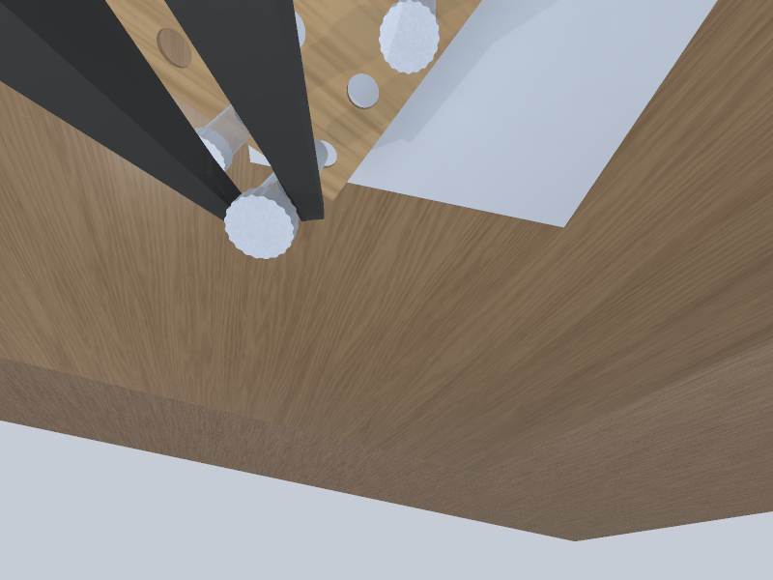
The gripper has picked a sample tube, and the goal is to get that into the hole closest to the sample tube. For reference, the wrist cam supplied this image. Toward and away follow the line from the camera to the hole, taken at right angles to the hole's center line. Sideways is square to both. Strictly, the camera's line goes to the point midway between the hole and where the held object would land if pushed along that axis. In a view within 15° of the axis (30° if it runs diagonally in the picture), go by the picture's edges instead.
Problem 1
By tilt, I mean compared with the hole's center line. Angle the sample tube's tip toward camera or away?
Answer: toward
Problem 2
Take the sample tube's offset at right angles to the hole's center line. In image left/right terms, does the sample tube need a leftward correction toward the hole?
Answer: No
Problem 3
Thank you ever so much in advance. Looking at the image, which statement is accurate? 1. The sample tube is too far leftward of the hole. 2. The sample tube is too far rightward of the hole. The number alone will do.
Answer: 1
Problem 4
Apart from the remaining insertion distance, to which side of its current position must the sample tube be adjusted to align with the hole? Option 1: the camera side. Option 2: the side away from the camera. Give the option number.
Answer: 2
